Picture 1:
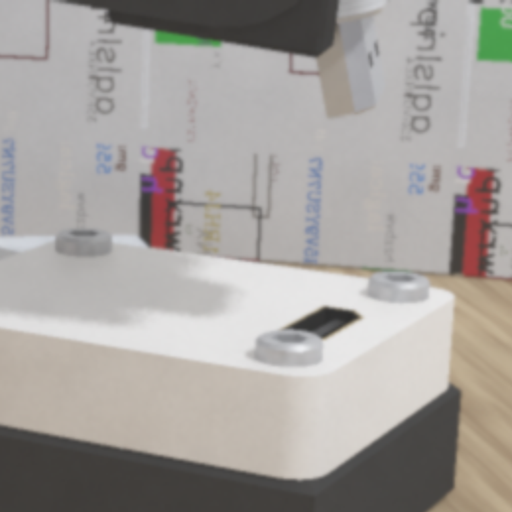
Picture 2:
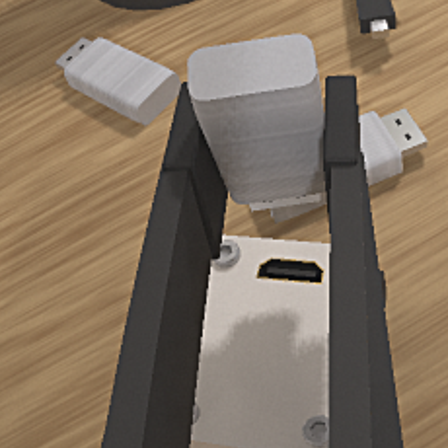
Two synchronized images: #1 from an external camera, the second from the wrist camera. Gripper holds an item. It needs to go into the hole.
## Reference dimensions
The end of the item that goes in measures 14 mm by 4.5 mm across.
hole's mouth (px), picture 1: (319, 325)
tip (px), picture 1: (358, 101)
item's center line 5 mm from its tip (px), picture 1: (349, 50)
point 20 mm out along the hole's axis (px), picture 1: (330, 129)
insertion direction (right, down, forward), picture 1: [-0.02, 0.95, 0.33]
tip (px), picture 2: (285, 196)
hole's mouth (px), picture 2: (291, 270)
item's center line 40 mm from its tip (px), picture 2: (257, 92)
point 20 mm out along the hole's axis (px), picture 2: (274, 220)
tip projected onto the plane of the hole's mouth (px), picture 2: (303, 257)
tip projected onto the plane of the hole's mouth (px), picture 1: (345, 334)

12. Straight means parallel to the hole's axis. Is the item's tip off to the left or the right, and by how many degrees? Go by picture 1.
The right, 13°

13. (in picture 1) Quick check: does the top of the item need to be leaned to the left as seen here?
No.

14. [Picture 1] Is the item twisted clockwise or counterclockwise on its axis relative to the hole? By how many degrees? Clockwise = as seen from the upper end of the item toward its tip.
counterclockwise, 16 degrees

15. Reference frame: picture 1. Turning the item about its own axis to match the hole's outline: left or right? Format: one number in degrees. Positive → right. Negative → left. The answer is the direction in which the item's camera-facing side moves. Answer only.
-16

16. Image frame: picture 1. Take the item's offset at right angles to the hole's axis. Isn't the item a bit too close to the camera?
Yes

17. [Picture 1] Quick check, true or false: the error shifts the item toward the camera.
True
